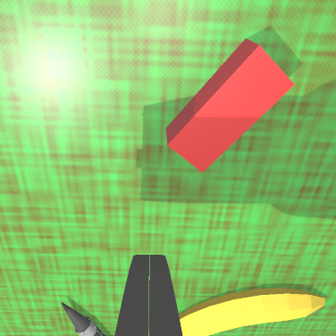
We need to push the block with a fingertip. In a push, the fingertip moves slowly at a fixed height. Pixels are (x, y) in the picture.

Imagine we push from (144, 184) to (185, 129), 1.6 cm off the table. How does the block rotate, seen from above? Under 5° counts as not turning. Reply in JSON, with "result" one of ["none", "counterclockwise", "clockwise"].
{"result": "clockwise"}

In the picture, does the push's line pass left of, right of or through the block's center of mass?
Left of it

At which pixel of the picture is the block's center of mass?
(222, 109)

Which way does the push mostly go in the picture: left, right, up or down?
up
